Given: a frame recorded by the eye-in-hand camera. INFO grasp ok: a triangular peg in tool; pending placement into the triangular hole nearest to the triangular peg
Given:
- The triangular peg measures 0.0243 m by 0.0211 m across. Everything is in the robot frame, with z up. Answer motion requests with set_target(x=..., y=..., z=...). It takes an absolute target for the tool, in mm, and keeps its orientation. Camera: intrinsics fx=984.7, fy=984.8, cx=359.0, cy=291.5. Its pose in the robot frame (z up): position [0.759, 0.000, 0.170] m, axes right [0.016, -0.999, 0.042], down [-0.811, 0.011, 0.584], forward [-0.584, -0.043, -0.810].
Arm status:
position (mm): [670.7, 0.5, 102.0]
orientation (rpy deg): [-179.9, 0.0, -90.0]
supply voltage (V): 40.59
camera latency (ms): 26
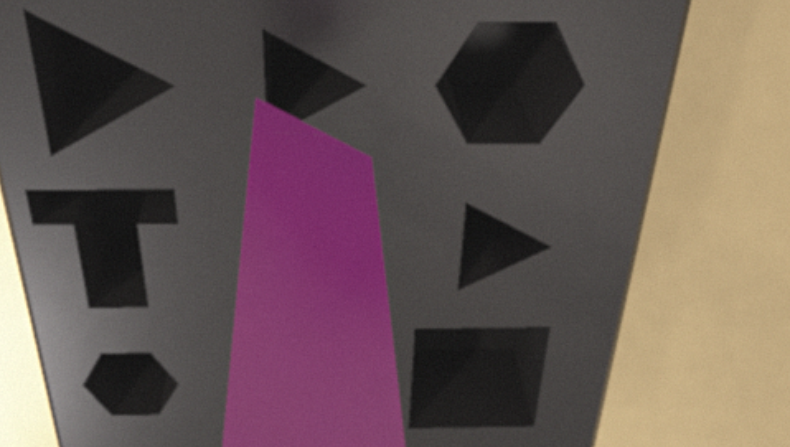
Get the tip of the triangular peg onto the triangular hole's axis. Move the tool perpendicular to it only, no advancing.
set_target(x=670.7, y=0.3, z=102.0)
